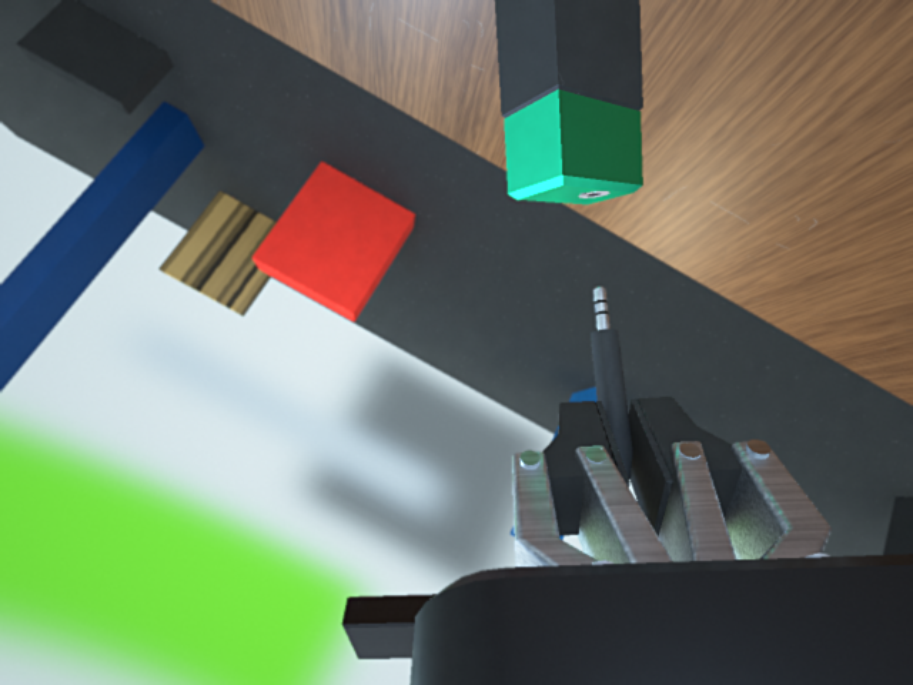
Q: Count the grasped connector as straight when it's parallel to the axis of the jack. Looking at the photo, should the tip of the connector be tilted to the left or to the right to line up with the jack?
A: To the right.

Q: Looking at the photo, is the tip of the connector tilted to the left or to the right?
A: To the left.

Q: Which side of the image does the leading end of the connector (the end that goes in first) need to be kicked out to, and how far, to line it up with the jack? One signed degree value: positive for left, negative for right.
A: -3.6°

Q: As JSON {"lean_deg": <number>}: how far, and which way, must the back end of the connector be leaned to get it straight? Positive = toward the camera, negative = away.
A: {"lean_deg": -21.1}
